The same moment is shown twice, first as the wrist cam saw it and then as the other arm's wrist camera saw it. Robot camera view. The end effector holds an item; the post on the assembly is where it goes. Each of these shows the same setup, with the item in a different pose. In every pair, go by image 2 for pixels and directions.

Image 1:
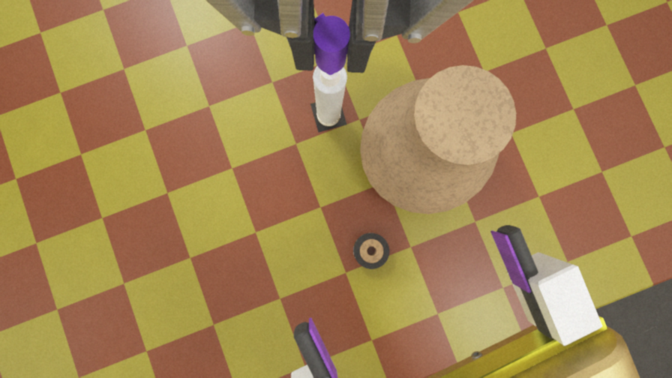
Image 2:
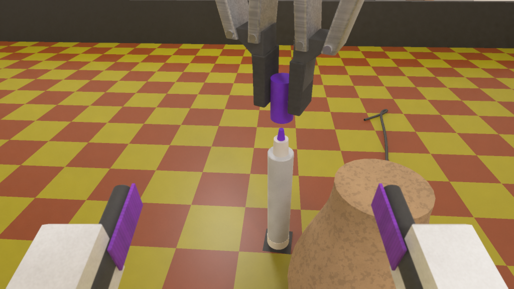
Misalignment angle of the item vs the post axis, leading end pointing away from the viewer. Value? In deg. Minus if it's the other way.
0

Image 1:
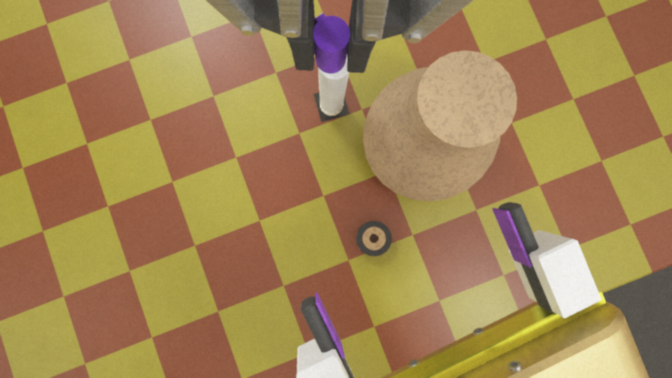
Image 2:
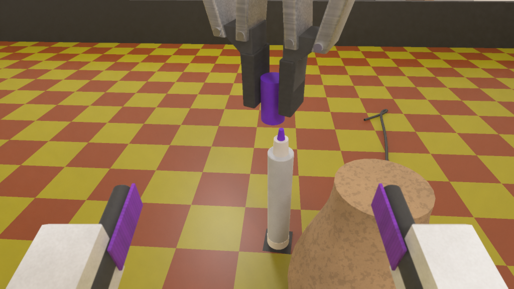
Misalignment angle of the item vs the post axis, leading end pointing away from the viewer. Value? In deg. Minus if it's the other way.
0

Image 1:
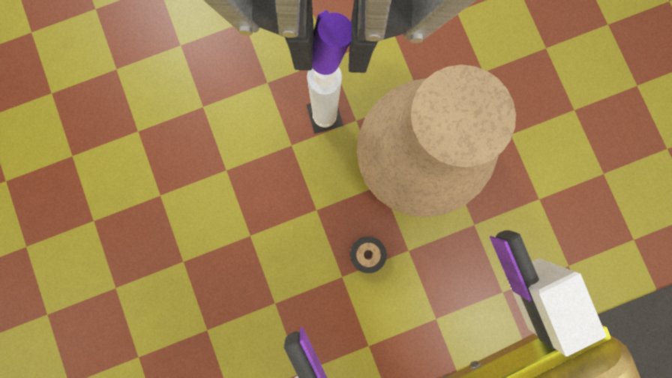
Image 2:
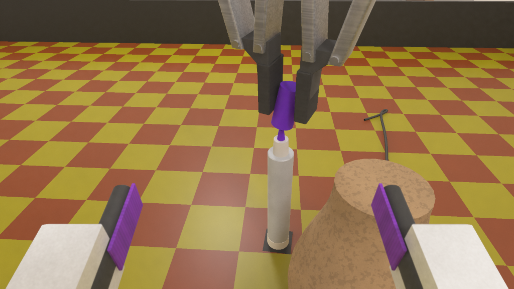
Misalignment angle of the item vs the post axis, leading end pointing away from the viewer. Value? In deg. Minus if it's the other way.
-2

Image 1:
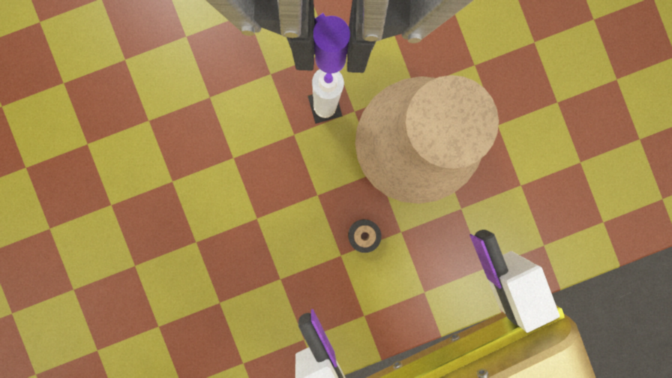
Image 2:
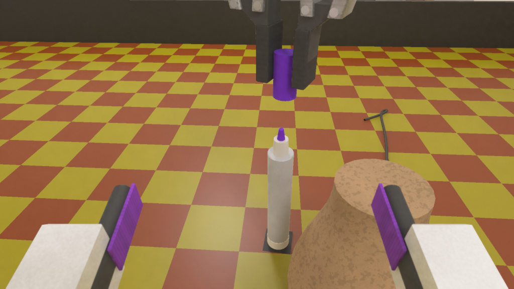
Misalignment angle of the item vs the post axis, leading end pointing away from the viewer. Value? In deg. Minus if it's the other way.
-5

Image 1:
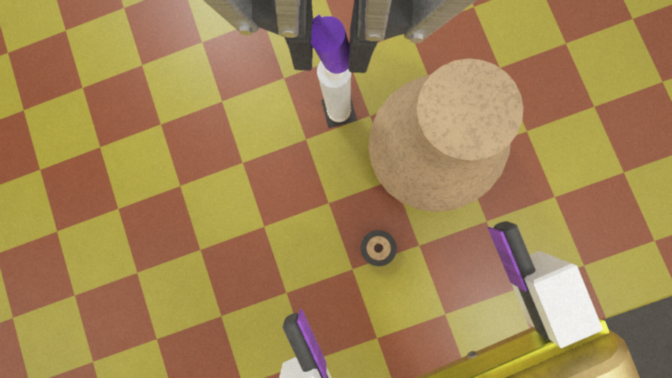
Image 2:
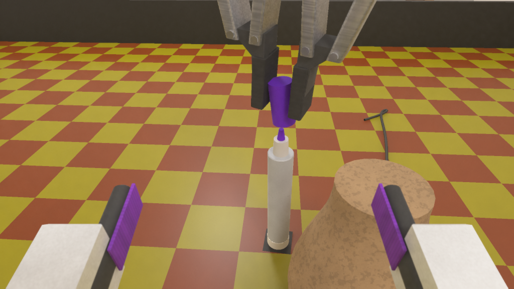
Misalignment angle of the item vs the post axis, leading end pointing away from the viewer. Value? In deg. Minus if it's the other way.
-2

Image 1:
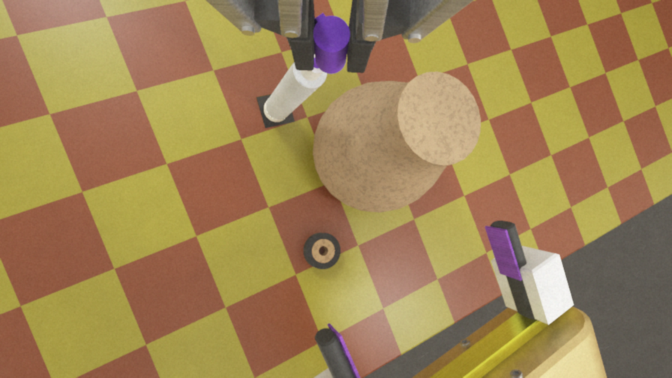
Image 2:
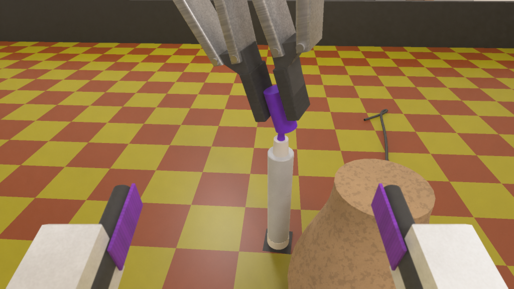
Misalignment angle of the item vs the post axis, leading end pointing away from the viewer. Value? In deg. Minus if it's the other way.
-6
